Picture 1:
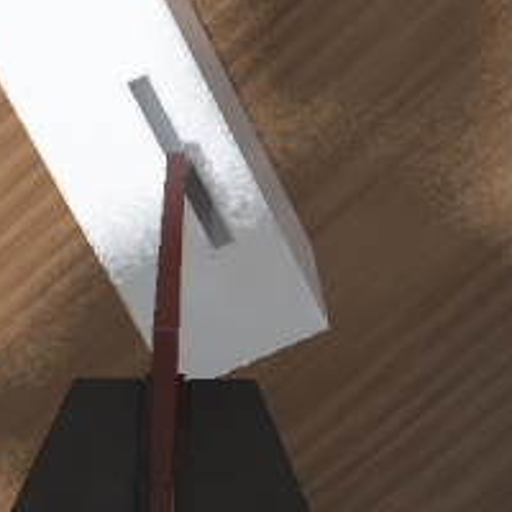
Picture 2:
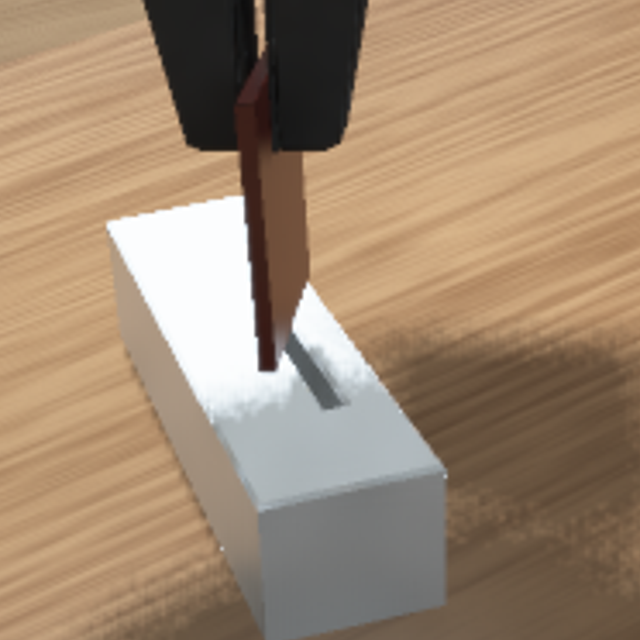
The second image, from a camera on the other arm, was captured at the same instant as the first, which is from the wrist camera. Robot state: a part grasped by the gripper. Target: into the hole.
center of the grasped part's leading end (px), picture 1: (173, 248)
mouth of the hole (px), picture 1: (181, 166)
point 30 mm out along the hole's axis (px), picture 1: (179, 317)
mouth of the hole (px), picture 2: (302, 357)
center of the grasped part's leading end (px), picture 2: (285, 321)
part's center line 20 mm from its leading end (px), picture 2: (273, 165)
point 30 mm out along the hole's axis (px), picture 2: (290, 130)
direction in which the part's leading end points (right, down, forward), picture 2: [0.14, 0.83, 0.55]
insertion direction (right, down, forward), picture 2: [0.12, 0.83, 0.55]
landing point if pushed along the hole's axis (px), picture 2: (289, 381)
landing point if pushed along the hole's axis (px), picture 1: (174, 211)
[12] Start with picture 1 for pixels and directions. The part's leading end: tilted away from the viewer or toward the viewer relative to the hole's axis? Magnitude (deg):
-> 0 degrees
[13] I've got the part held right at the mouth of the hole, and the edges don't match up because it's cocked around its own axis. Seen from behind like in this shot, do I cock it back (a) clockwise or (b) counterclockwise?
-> b
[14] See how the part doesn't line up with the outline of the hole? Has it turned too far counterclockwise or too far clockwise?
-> clockwise
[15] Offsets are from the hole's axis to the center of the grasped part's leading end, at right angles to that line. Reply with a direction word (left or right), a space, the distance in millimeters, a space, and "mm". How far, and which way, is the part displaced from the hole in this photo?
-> left 0.7 mm
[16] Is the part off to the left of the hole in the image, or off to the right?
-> It's off to the left.
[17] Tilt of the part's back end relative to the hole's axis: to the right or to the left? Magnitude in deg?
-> 1 degree left
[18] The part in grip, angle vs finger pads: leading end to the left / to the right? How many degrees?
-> 1 degree right
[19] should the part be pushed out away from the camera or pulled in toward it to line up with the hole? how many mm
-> pulled in toward the camera, 5.9 mm
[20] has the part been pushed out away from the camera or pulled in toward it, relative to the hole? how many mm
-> pushed out away from the camera, 5.9 mm
